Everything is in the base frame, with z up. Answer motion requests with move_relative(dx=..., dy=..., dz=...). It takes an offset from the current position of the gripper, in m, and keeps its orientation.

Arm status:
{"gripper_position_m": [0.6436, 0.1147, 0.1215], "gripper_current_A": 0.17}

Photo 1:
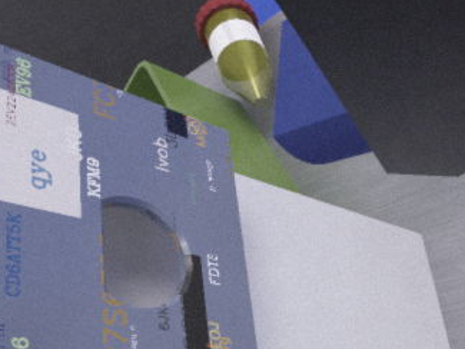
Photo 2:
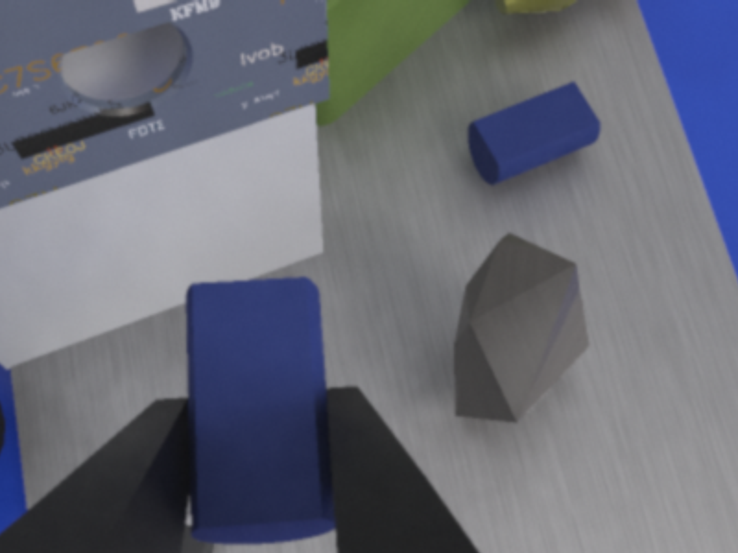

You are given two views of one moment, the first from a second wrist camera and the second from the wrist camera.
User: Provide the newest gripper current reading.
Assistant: 0.17 A
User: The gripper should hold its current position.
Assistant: move_relative(dx=0.0000, dy=0.0000, dz=0.0000)
